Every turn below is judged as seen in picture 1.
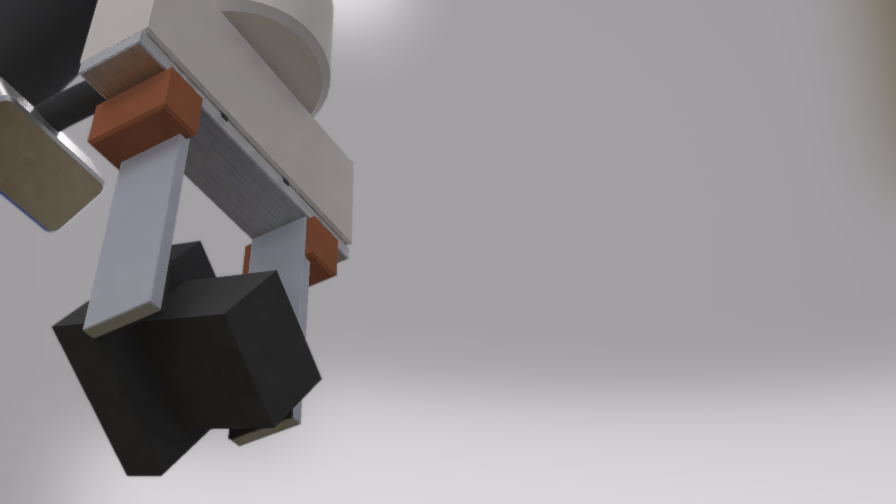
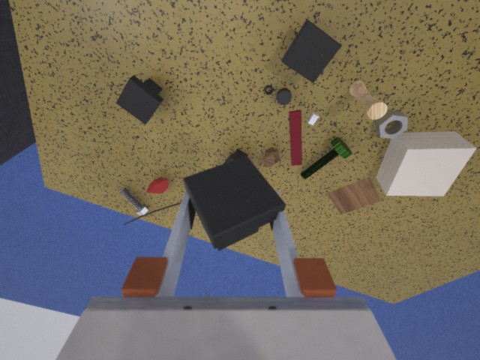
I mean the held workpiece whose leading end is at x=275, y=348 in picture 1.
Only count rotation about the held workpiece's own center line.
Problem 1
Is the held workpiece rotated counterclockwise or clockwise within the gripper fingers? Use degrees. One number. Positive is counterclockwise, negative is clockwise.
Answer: -28
